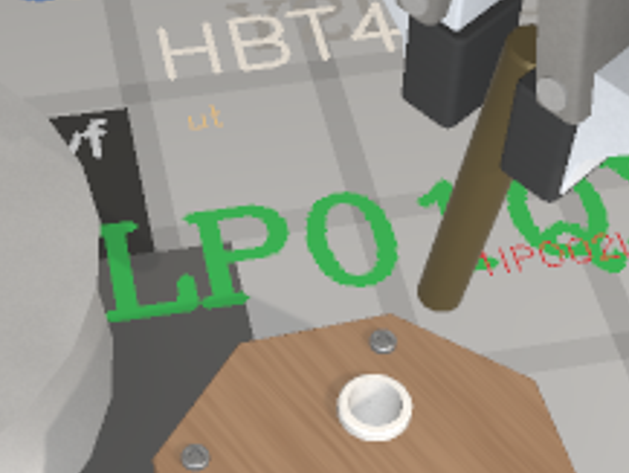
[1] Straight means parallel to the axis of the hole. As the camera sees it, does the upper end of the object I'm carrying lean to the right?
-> Yes
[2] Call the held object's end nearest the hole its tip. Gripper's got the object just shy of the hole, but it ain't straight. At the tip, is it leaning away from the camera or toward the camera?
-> Away
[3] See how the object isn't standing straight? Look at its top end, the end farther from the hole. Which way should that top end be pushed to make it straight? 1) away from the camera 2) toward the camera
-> 1
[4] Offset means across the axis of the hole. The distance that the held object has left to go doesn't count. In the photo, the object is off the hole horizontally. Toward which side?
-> The right side
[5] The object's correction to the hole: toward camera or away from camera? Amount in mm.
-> Toward camera, 10.2 mm.
